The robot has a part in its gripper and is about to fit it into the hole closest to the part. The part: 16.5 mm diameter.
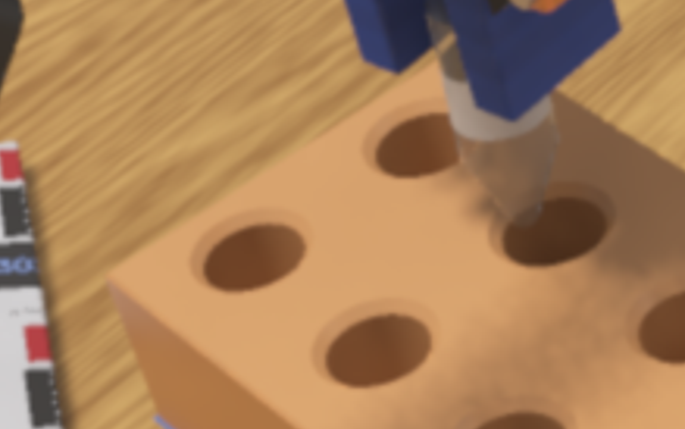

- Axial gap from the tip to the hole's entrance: 0.17 cm
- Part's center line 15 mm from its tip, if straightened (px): (506, 150)
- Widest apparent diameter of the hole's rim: 108 px
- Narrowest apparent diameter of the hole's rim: 67 px
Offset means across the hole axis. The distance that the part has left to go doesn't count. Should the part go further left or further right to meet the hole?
right
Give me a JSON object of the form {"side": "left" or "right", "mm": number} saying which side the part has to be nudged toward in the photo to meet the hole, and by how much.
{"side": "right", "mm": 4.0}
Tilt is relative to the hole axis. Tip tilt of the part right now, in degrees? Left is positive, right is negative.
+3°
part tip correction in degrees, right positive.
3
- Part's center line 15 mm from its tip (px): (508, 145)
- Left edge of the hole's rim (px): (499, 238)
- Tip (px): (525, 220)
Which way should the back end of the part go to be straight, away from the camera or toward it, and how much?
Toward the camera, 4 degrees.
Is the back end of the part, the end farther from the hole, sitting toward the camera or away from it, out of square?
Away from it
